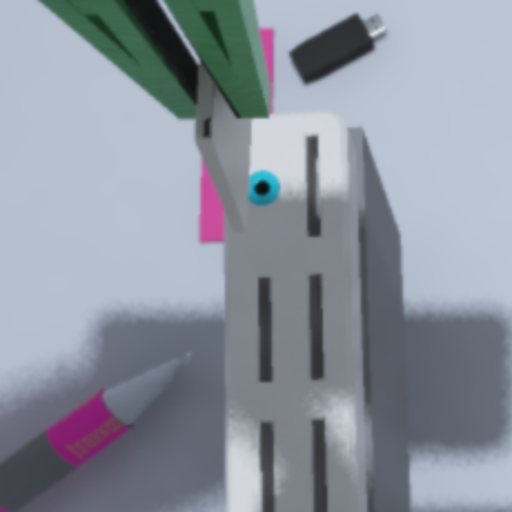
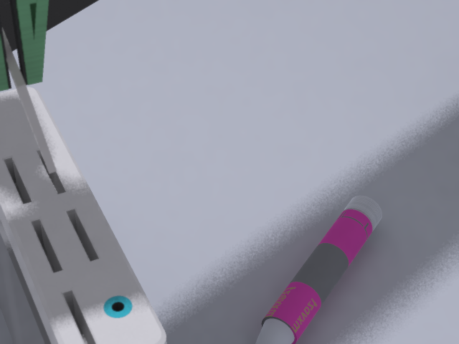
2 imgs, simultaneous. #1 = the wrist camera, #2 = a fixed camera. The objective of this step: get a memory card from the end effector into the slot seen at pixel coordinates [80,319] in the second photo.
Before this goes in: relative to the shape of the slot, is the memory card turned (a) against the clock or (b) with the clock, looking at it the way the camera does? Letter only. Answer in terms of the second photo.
b

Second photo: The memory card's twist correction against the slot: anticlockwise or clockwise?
The twist correction is anticlockwise.

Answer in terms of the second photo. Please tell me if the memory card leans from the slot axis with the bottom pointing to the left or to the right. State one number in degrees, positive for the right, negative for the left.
8

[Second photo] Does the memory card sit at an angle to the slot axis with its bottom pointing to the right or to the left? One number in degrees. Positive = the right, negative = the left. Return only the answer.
8

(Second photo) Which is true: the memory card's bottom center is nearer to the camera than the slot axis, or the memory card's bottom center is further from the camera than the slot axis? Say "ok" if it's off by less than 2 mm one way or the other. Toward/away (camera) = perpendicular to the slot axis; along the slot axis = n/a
further

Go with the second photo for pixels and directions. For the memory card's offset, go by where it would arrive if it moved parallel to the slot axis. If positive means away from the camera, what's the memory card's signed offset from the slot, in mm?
+17 mm

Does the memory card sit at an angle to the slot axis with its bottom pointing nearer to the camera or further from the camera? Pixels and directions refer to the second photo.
further

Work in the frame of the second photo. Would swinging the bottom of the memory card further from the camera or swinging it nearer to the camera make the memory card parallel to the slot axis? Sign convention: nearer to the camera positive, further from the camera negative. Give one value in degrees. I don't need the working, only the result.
5
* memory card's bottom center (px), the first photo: (243, 163)
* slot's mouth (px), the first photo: (312, 185)
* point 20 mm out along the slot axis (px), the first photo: (292, 151)
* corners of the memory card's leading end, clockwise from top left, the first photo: (240, 95), (253, 96), (246, 233), (233, 232)
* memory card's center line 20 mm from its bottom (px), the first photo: (223, 99)
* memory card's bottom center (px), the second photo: (41, 143)
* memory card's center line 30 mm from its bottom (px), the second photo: (11, 61)
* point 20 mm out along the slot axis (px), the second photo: (74, 275)
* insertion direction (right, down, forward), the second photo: [-0.03, 0.74, 0.67]
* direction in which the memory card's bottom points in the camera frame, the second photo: [0.09, 0.65, 0.75]
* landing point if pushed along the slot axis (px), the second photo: (61, 280)
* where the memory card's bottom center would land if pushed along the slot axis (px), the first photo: (316, 255)

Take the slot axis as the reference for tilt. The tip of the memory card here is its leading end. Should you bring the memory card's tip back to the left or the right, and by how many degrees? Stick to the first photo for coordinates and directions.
The right, 9°
